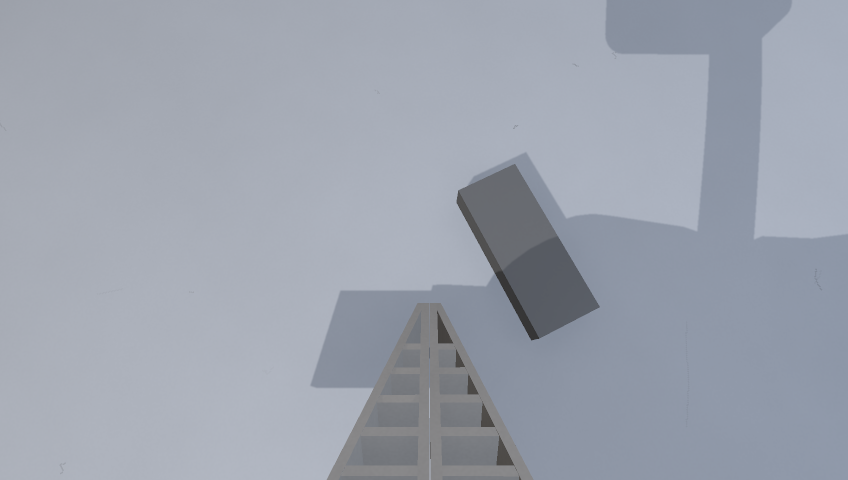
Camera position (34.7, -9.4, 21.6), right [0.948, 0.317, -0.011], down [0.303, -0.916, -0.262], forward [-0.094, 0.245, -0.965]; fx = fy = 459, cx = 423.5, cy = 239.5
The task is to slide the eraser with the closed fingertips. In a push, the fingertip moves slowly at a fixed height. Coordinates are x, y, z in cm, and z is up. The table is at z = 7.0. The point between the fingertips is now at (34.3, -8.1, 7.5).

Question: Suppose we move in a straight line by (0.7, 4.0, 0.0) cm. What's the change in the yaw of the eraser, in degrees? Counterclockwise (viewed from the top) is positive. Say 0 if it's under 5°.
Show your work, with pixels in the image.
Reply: The push goes from (429, 318) to (488, 207).
In the image, it goes mostly up.
The center of mass is at (523, 250).
The push's line passes left of the center of mass.
Pushing up, left of the center of mass, turns it clockwise.
Answer: -19
